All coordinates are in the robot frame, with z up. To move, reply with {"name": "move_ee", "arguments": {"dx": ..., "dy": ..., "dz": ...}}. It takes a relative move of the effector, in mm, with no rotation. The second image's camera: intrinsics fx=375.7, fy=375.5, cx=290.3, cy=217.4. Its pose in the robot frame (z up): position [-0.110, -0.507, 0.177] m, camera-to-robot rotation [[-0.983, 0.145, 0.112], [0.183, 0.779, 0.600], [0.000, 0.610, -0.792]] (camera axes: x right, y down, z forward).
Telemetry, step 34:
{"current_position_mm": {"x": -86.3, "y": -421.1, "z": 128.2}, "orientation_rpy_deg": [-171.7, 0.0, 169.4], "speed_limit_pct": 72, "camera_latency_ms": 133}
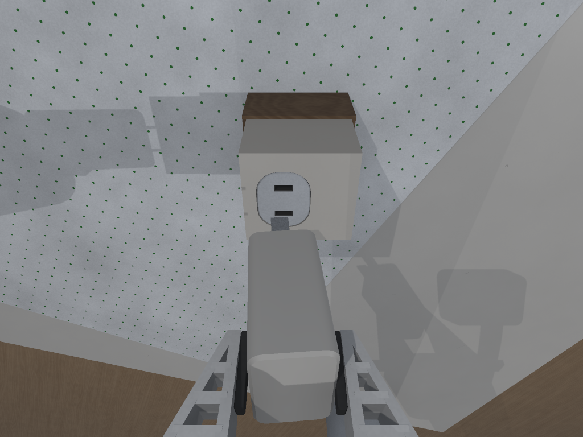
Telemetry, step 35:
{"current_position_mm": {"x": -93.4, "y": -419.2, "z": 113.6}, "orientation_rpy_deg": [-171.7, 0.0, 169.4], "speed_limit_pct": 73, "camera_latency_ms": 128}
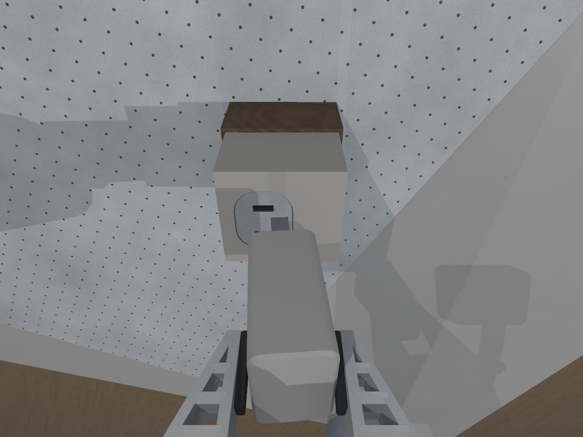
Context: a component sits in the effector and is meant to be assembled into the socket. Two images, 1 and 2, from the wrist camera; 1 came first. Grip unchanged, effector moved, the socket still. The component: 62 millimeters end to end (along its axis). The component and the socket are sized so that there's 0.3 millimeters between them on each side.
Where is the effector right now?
{"x": -93.4, "y": -419.2, "z": 113.6}
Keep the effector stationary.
{"name": "move_ee", "arguments": {"dx": 0.0, "dy": 0.0, "dz": 0.0}}
